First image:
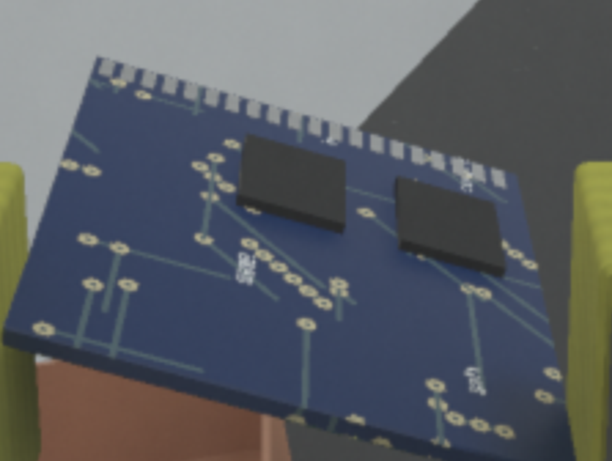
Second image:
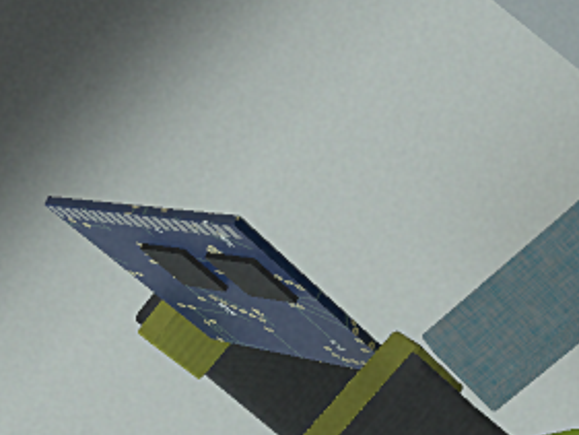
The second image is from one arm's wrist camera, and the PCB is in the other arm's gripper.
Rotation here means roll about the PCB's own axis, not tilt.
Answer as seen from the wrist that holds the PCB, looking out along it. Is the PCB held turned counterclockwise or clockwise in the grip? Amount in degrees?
Clockwise, 18°
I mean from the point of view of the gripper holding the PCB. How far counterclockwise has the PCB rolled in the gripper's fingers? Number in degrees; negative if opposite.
-18
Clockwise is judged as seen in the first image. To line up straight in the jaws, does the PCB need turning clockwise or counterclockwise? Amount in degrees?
Counterclockwise, 18°
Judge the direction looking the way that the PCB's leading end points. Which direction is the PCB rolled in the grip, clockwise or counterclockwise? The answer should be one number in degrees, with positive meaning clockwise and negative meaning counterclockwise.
18
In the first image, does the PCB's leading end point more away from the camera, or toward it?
Away
